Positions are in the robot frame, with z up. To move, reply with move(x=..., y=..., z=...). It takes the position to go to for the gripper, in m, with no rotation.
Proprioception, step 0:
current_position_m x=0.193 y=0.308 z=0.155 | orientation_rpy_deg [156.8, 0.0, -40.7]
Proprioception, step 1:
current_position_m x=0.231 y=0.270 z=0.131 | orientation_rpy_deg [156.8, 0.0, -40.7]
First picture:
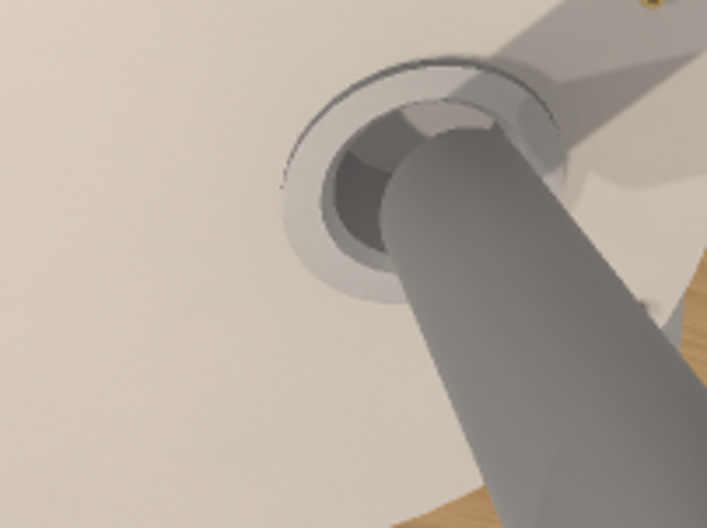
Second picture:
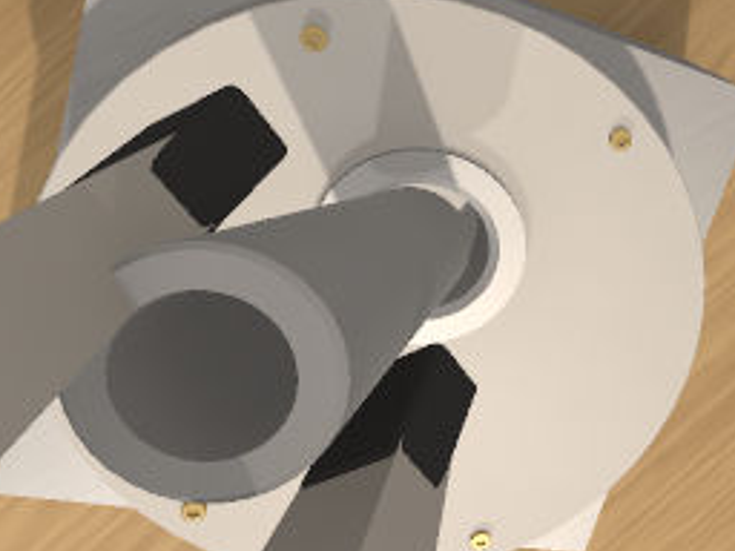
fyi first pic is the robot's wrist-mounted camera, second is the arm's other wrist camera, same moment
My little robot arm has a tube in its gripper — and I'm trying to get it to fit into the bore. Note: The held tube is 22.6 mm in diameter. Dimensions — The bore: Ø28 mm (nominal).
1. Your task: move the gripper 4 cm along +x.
move(x=0.271, y=0.270, z=0.131)
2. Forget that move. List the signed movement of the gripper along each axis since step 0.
x=0.038 y=-0.038 z=-0.024
